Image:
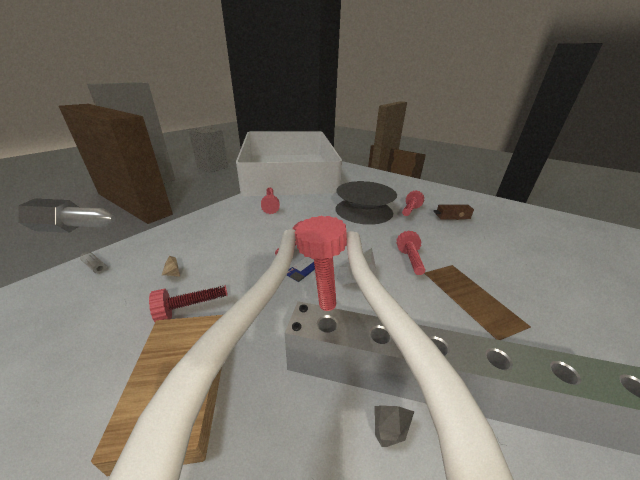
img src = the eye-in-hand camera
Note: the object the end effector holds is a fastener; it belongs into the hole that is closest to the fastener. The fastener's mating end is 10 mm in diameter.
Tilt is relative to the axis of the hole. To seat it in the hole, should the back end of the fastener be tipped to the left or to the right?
right

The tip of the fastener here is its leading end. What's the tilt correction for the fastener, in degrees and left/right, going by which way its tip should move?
6° left

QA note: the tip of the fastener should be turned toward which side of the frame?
Left

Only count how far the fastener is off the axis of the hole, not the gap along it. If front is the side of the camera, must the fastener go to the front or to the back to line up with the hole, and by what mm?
To the front, 1.9 mm.

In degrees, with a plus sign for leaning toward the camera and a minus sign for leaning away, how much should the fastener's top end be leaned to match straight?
-2°

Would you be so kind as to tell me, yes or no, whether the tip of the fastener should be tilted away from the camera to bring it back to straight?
No

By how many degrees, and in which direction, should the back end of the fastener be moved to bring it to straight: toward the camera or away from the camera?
2°, away from the camera
